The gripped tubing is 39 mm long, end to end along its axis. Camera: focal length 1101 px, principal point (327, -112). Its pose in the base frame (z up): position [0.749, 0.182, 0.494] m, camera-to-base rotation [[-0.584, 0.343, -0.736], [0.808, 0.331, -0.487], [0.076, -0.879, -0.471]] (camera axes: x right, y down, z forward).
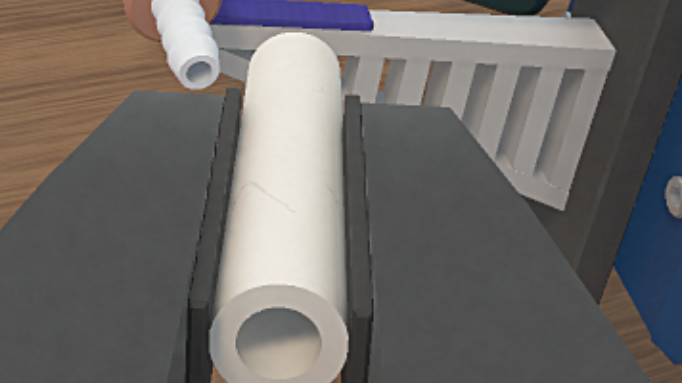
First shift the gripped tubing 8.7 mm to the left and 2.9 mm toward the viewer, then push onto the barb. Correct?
No. Swing the gripped tubing's rear end 13 deg to the right and 15 deg away from the viewer, pivoting on its leading end. Then make that move, and push it straight on.

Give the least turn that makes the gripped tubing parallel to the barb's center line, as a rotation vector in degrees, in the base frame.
[-8, 5, 18]

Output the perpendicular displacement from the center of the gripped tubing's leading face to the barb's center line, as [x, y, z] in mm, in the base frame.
[7.4, -5.5, -0.2]

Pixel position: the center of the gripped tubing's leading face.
(294, 73)

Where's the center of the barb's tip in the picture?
(199, 72)

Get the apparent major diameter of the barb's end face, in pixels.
42 px

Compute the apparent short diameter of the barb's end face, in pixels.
33 px

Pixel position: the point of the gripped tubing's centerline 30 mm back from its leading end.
(283, 255)

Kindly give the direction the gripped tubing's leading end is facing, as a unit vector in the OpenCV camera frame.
[0.00, -0.29, 0.96]

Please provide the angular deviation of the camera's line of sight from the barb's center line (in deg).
37 deg

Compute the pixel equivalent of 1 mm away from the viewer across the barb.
8.0

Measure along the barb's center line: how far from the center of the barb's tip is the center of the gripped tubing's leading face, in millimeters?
2.5 mm

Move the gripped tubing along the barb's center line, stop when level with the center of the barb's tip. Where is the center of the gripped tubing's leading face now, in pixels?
(287, 59)
